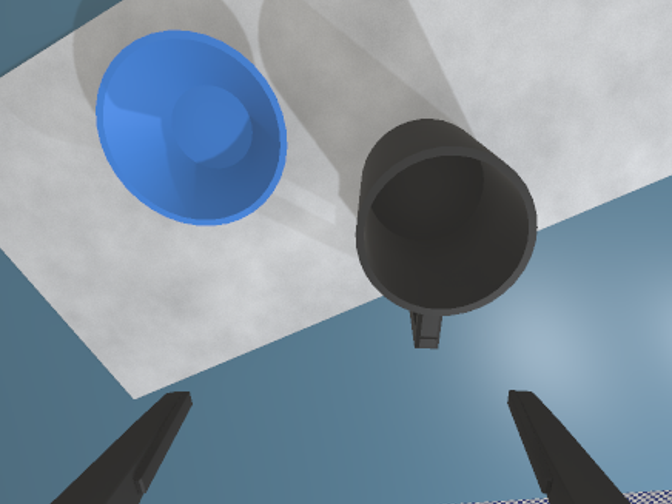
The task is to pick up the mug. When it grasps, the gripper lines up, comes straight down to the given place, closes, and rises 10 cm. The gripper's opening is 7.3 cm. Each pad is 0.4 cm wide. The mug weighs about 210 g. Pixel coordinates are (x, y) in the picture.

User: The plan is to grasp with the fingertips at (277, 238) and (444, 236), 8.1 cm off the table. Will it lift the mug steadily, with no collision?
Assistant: Yes.
